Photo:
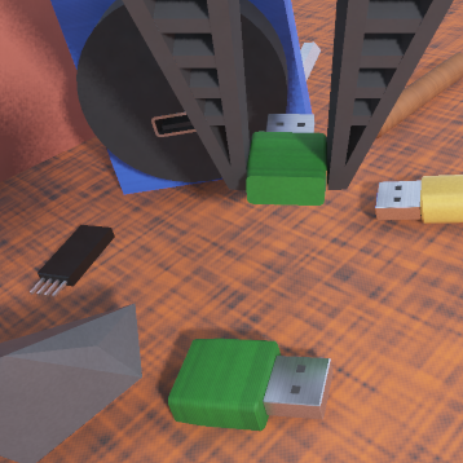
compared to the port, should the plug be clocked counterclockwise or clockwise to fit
counterclockwise

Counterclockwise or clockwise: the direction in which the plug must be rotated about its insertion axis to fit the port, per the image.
counterclockwise

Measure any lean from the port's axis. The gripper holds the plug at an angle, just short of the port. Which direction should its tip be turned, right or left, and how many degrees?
Left, 3 degrees

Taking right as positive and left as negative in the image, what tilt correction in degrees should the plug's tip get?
-3°

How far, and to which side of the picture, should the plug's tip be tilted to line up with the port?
3° to the left

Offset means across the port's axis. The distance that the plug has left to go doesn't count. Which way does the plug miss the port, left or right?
right

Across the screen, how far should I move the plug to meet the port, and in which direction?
30.3 mm to the left

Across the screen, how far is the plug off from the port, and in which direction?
30.3 mm to the right

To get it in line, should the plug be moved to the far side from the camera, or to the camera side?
To the far side from the camera, 14.6 mm.

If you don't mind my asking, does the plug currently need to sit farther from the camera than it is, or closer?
farther
